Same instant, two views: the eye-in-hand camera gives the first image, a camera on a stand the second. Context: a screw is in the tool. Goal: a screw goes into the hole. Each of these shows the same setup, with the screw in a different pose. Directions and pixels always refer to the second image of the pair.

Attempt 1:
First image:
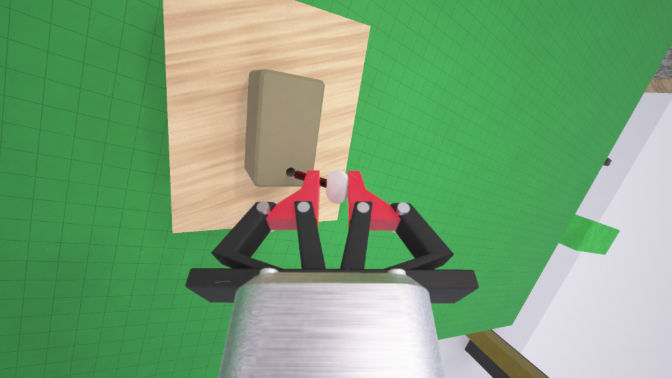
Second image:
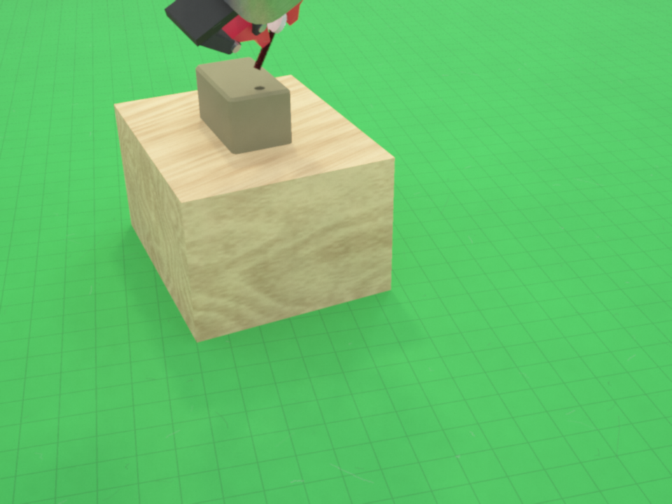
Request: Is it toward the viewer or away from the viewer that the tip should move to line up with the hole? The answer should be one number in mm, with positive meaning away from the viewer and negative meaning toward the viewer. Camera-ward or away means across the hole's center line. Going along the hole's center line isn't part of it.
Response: -2
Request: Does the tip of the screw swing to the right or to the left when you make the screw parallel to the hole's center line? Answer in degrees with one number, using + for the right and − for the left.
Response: 26.2
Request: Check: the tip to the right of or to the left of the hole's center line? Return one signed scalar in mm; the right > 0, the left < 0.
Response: -1
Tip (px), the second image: (256, 68)
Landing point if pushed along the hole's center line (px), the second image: (257, 86)
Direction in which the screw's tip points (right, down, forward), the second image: [-0.41, 0.88, 0.24]

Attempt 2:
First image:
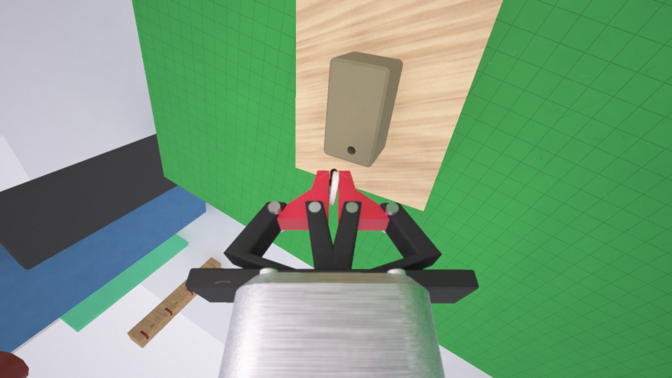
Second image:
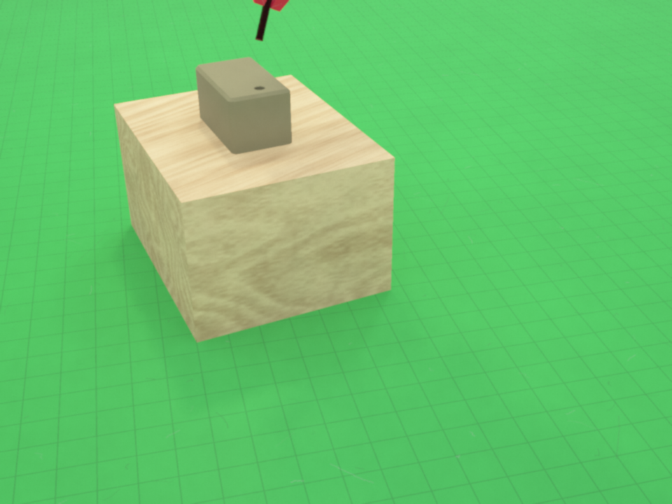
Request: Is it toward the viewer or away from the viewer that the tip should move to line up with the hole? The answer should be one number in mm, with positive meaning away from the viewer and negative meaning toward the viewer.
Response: 2
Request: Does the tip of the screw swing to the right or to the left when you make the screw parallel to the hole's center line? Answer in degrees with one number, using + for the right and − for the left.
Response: 16.0
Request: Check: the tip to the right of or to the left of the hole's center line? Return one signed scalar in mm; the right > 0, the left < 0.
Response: 1
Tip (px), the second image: (259, 40)
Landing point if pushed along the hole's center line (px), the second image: (261, 89)
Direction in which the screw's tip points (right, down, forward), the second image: [-0.23, 0.97, 0.10]

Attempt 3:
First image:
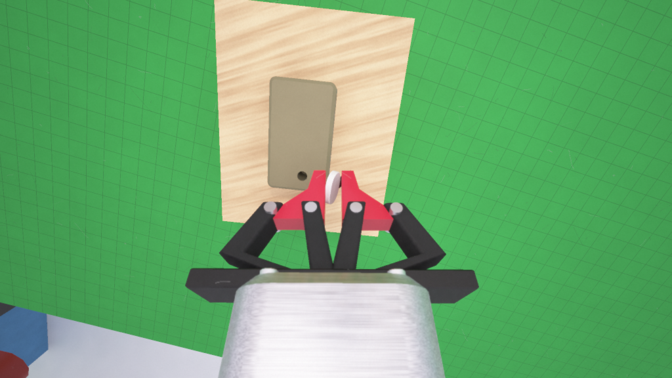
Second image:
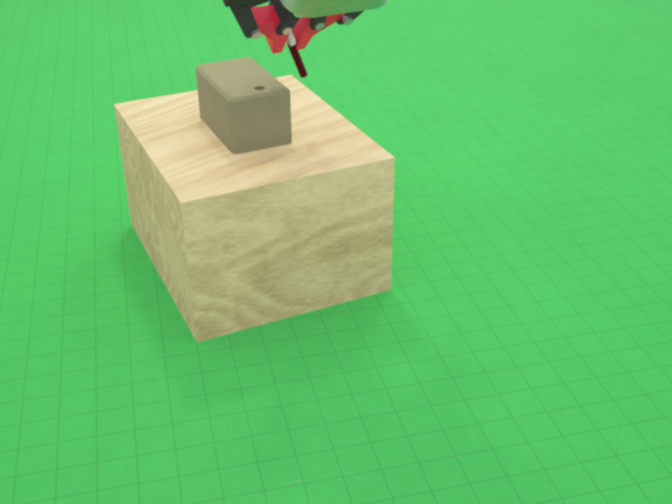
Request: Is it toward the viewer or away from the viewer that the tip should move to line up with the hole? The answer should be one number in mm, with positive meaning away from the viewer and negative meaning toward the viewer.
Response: -13
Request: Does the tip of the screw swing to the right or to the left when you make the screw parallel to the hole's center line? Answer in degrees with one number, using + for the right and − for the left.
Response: -18.5
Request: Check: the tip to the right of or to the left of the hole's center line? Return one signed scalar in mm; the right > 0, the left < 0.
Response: 21
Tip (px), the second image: (304, 75)
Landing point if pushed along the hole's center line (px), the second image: (304, 77)
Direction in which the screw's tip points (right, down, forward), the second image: [0.31, 0.70, 0.64]
